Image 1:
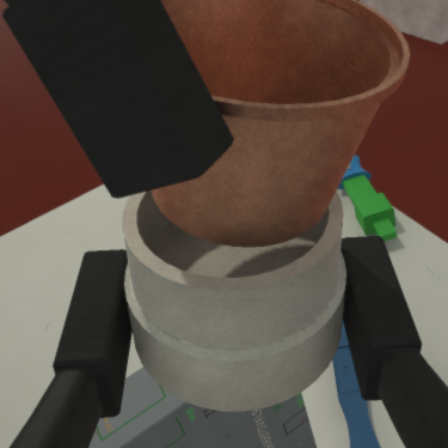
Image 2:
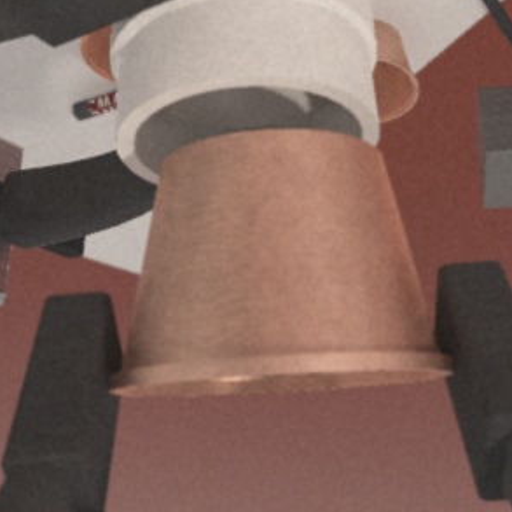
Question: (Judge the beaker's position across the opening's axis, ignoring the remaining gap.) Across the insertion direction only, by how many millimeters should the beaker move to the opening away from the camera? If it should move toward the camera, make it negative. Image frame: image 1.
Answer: -3.1 mm
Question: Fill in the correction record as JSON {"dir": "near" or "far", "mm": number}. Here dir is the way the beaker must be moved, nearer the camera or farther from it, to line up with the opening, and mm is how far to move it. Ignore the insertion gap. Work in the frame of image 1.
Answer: {"dir": "near", "mm": 3.1}
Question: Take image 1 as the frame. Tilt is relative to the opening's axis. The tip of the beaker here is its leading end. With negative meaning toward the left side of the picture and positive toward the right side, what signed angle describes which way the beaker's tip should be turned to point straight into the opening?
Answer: +7°
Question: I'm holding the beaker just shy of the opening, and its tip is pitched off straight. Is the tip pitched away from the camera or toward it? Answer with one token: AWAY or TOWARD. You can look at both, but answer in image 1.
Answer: AWAY
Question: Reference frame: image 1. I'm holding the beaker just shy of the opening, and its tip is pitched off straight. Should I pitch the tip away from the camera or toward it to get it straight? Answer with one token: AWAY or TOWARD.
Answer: TOWARD
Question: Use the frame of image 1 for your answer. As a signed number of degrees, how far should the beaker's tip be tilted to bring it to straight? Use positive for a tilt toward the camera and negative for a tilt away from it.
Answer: +5°
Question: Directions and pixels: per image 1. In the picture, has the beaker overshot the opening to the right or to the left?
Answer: It has overshot to the right.
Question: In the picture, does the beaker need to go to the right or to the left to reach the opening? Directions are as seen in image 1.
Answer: It needs to go to the left.
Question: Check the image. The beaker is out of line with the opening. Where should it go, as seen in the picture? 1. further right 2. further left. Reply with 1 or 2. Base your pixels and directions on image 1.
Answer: 2
